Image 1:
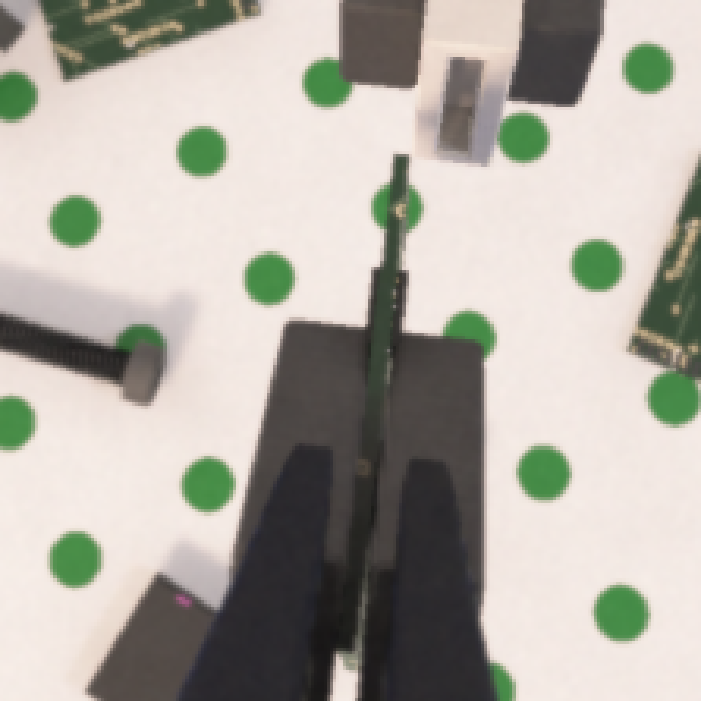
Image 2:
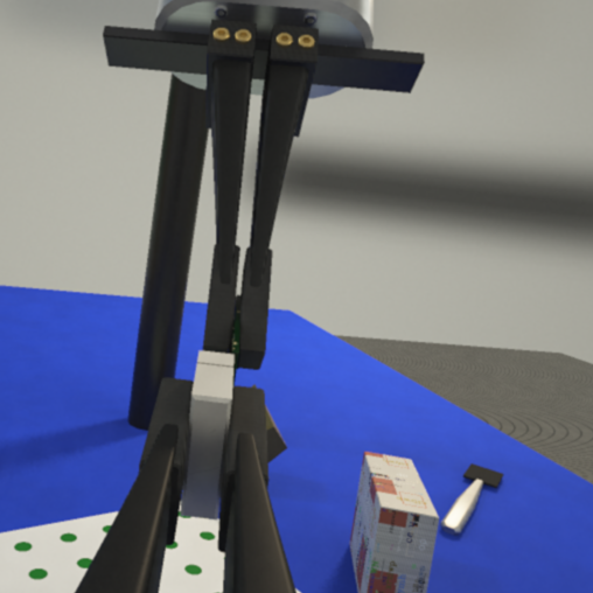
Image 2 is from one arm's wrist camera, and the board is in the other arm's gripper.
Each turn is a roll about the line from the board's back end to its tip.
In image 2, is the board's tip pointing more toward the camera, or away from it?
toward
